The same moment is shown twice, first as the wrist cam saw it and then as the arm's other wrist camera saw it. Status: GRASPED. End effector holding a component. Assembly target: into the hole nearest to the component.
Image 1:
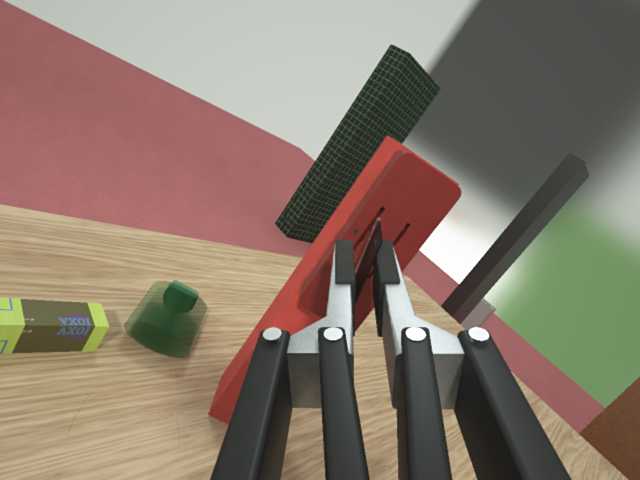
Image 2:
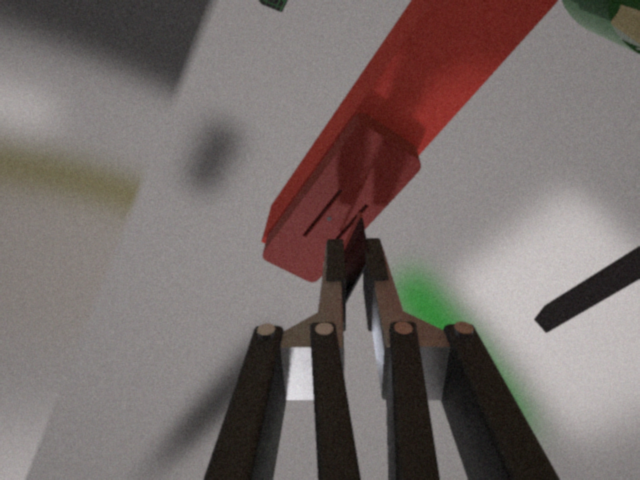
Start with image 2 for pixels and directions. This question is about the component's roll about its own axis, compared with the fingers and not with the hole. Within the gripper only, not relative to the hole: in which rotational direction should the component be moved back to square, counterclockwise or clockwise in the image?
Counterclockwise
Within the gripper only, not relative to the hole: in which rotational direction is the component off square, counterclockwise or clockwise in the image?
Clockwise
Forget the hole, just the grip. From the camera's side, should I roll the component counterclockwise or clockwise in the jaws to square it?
counterclockwise
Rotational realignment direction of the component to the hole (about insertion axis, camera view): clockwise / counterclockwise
clockwise
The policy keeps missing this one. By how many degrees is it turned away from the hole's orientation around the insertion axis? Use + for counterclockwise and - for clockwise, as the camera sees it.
14°
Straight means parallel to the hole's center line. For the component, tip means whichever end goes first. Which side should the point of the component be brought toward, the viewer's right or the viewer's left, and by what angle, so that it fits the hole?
The viewer's right, 6°
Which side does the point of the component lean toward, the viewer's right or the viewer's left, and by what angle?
The viewer's left, 6°
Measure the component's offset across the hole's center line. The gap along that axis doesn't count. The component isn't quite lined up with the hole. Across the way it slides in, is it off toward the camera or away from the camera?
toward
